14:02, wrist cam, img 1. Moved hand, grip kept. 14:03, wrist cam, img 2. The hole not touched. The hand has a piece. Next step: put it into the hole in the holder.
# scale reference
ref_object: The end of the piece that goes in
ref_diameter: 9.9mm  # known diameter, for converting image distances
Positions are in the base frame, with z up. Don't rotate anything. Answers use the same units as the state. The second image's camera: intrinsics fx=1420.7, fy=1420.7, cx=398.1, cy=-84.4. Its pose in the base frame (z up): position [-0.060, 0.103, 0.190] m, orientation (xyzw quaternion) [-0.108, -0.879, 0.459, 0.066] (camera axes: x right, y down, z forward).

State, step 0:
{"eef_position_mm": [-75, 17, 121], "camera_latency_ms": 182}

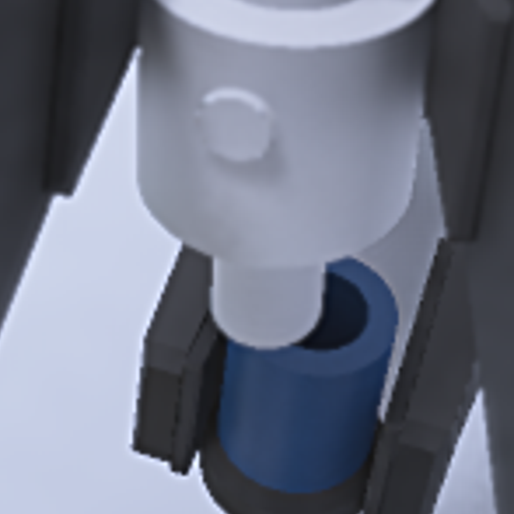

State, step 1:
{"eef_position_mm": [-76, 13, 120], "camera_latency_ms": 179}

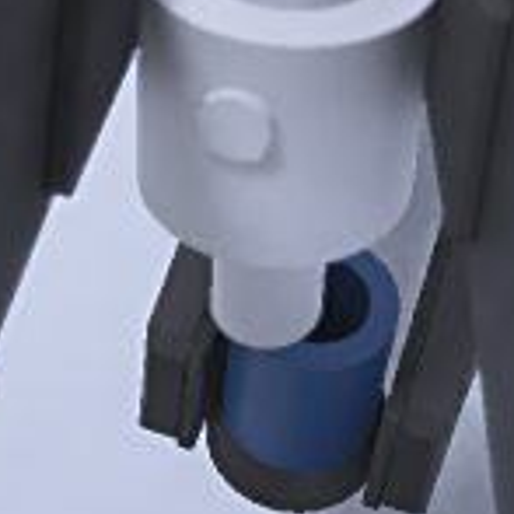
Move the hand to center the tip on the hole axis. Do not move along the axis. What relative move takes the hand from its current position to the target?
[-7, -5, 0]
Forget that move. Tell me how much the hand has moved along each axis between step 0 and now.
[-1, -4, -1]
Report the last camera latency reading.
179 ms
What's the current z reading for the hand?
120 mm
